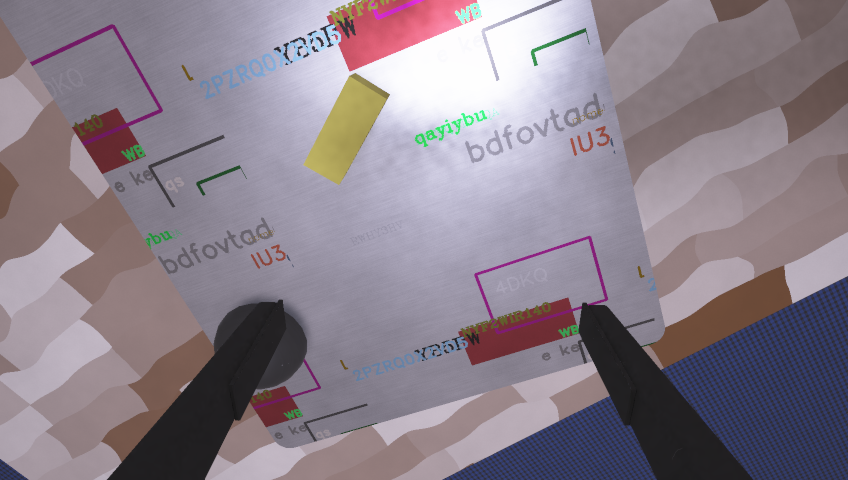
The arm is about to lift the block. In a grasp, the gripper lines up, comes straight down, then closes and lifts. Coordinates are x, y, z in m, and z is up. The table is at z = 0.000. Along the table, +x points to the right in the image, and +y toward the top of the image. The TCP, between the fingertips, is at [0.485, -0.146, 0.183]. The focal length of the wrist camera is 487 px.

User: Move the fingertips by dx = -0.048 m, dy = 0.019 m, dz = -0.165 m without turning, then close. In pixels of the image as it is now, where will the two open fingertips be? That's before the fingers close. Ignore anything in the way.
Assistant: [278, 135] and [420, 135]

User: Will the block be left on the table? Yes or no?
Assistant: No

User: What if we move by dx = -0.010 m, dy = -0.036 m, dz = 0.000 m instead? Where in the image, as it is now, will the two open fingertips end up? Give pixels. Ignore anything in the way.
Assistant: [263, 415] and [530, 419]

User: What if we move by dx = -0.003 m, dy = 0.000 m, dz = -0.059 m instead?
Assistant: [318, 234] and [528, 236]
